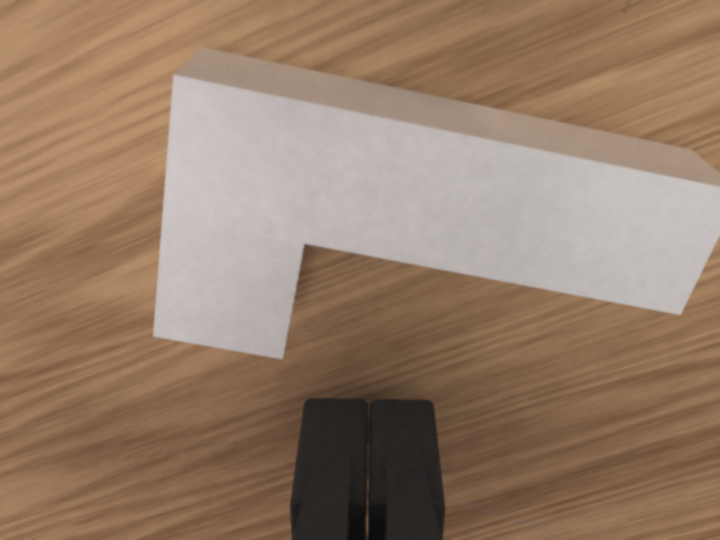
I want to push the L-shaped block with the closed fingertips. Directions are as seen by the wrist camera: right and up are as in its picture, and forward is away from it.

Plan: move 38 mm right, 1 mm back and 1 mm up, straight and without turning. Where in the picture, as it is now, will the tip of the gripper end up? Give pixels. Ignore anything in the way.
[592, 431]

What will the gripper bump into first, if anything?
Nothing
